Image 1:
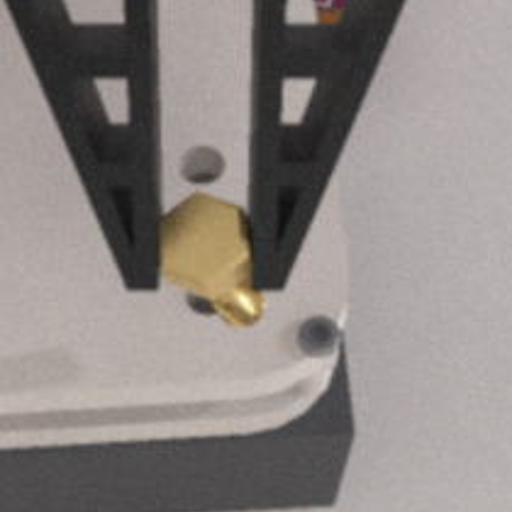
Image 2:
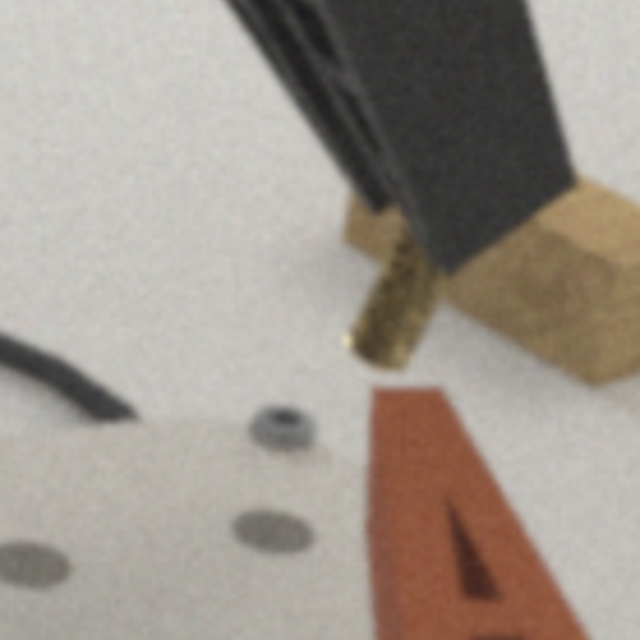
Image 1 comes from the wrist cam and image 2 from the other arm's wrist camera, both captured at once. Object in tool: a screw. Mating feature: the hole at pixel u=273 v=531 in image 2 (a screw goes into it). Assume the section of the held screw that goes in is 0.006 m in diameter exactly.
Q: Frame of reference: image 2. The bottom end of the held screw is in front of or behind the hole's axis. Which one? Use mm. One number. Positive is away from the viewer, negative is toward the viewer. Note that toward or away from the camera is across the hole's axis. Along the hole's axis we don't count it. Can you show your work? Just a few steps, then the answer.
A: Image 2: bottom at [375, 354], hole at [273, 531]
Image 1: bottom at [241, 306], hole at [208, 292]
Let g be the gap along the axis, d the offset away from image 2's camera, and s the offset to the right in image 2
s ≈ 6.1 mm
In image 2 it looks 16.4 mm out along the axis: 0.87 g + 0.5 d - 0.01 s = 16.4
In image 1 it looks 4.0 mm across the axis (right is positive): 0.83 d - 0.56 s = 4.0
Solving: g = 13.8 mm, d = 8.9 mm
Answer: 8.9
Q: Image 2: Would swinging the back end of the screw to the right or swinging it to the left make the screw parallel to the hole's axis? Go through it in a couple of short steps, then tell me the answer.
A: Bottom at [375, 354]
10 mm back along its center line: [423, 259]
If it were straight, that would be at [393, 249]
The difference has a component of 30.6 px to the right
At about 11.95 px/mm, that's 30.6 / 11.95 = 2.6 mm
Its back end leans asin(2.6 / 10) = 15° that way, so its bottom points to the left
Answer: left
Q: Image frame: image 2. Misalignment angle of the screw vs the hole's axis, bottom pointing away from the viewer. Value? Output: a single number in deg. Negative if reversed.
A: 2
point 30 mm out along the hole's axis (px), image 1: [197, 166]
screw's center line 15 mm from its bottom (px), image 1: [219, 269]
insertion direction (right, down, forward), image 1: [0.05, 0.41, 0.91]
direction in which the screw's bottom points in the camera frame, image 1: [0.21, 0.21, 0.96]
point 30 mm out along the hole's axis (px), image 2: [324, 211]
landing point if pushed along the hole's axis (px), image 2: [352, 493]
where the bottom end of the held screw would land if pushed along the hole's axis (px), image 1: [243, 352]
